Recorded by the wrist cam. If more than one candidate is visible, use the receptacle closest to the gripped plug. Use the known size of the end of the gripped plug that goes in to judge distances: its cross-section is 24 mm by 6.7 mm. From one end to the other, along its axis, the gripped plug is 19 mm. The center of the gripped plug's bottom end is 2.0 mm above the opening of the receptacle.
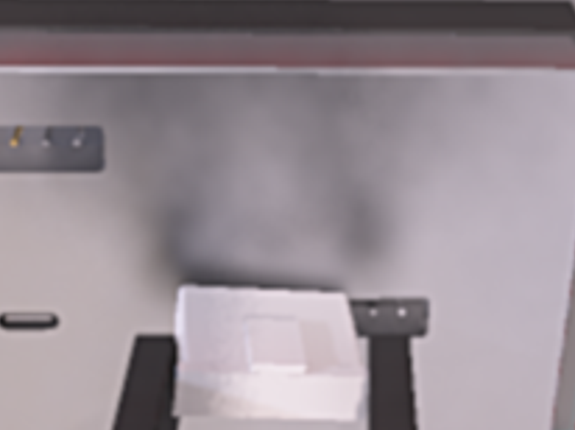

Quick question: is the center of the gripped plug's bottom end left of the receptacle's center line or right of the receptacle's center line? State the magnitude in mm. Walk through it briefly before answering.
Leading end at (261, 307), receptacle at (346, 318)
Gap along the axis ≈ 2.0 mm
Pushed straight in, it lands at (261, 299)
Its miss has a component of 83.7 px left
Scale that way ≈ 6.86 px/mm
Offset = 83.7 / 6.86 = 12.2 mm
Answer: 12.2 mm left
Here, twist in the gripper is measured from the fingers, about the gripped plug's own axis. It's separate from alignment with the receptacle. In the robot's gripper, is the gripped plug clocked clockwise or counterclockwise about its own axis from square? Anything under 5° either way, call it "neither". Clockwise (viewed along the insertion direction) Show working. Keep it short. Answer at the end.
Across its leading end, its midline runs from (177, 304) to (342, 311)
Square in the fingers, that would run from (177, 315) to (343, 300)
So it's rolled about 9° clockwise
Answer: clockwise
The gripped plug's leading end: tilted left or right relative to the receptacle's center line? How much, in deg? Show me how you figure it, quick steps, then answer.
Leading end at (261, 307)
10 mm back along its center line: (267, 352)
If it were straight, that would be at (261, 353)
The difference has a component of 6.3 px right
At about 7.34 px/mm, that's 6.3 / 7.34 = 0.9 mm
Its rear end leans asin(0.9 / 10) = 5° that way, so its leading end points left
Answer: 5° left
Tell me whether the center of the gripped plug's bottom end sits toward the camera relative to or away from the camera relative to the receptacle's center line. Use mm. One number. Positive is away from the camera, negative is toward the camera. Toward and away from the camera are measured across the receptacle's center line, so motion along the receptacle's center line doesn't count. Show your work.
Leading end at (261, 307), receptacle at (346, 318)
Gap along the axis ≈ 2.0 mm
Pushed straight in, it lands at (261, 299)
Its miss has a component of 24.3 px toward the camera
Scale that way ≈ 5.54 px/mm
Offset = 24.3 / 5.54 = 4.4 mm
Answer: -4.4
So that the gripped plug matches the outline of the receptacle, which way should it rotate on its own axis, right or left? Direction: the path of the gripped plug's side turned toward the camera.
left
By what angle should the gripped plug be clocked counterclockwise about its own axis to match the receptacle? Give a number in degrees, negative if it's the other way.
7
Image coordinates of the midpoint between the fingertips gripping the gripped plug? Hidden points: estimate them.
(273, 371)
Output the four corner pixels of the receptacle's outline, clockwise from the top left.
(262, 299), (430, 297), (427, 337), (261, 339)
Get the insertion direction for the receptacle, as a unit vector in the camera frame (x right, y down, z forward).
[-0.06, -0.44, 0.89]
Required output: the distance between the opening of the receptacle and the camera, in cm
18.8 cm
